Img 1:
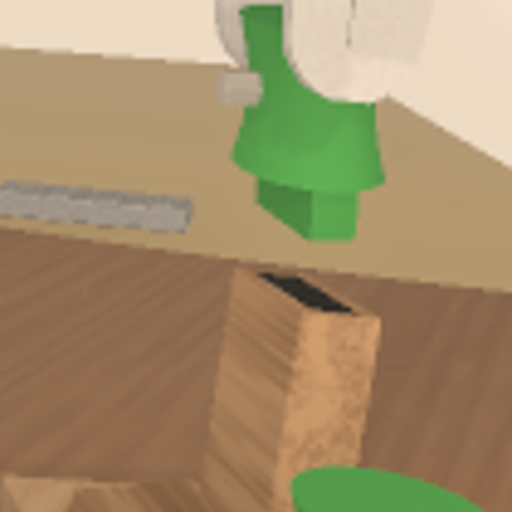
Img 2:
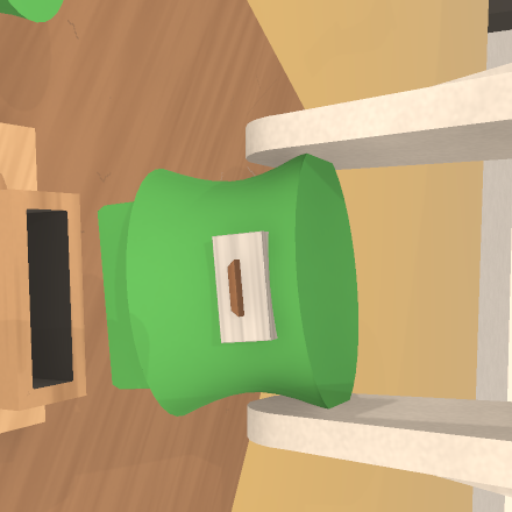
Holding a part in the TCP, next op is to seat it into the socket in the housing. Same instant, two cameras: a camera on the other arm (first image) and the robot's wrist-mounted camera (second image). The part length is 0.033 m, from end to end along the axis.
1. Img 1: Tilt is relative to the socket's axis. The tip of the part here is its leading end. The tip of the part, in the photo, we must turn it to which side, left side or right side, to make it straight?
left

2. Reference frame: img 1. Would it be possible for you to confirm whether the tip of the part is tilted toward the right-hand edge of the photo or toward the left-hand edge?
It is tilted toward the right-hand edge.

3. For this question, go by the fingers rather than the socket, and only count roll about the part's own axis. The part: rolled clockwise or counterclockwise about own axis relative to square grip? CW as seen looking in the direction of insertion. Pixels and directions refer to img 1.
counterclockwise

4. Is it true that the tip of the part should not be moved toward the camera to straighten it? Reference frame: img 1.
No

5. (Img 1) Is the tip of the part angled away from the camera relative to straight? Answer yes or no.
yes

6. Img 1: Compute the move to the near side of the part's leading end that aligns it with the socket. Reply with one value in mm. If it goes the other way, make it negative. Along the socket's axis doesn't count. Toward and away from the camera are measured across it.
-1.0

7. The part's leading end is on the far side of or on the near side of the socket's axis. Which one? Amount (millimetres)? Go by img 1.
1.0 mm to the near side

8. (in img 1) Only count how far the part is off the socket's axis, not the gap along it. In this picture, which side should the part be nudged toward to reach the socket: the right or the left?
It should be nudged toward the right.

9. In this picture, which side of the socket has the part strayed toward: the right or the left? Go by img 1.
It has strayed toward the left.

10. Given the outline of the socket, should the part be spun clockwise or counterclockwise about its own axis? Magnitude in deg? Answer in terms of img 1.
0°

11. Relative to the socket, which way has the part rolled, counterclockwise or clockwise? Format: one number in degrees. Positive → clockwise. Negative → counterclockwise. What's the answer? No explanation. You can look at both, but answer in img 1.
0
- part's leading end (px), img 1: [303, 221]
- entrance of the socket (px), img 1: [304, 292]
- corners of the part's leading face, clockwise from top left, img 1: [256, 203], [297, 201], [353, 240], [309, 242]
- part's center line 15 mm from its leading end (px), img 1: [308, 129]
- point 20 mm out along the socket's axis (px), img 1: [324, 171]
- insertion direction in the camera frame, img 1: [-0.16, 0.99, -0.01]
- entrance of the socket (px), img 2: [50, 297]
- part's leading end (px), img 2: [119, 296]
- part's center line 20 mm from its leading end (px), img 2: [242, 286]
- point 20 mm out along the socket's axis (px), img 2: [154, 298]
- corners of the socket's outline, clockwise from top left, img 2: [26, 208], [67, 210], [73, 381], [32, 389]
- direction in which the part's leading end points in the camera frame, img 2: [-0.93, 0.08, 0.37]
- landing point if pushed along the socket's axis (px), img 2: [62, 296]
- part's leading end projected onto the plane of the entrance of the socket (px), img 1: [291, 291]

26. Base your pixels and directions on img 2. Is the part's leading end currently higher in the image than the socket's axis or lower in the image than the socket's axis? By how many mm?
0.2 mm higher
